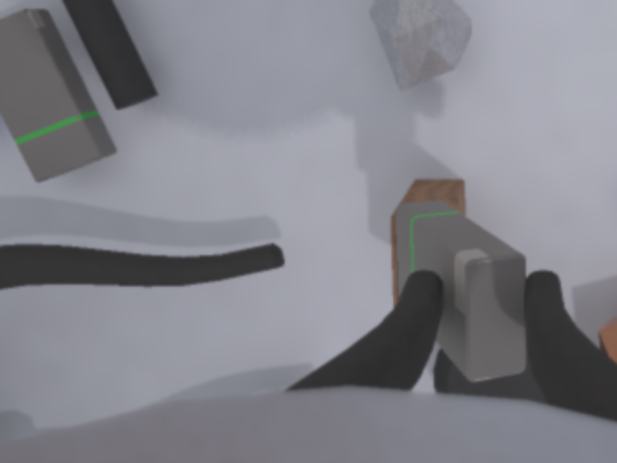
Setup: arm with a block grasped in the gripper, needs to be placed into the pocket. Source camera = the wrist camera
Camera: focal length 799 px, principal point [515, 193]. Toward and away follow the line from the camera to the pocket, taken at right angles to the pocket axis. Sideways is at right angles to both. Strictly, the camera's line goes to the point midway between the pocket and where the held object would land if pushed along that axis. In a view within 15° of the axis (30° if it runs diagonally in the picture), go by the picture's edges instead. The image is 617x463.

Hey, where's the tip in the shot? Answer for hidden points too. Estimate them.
[420, 249]

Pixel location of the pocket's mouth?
[422, 265]

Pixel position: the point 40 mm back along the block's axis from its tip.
[482, 305]

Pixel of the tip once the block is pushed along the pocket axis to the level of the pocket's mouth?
[431, 224]

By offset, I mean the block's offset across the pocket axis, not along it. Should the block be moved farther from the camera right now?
Yes

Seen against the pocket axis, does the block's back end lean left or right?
Right

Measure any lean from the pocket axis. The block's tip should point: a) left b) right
b
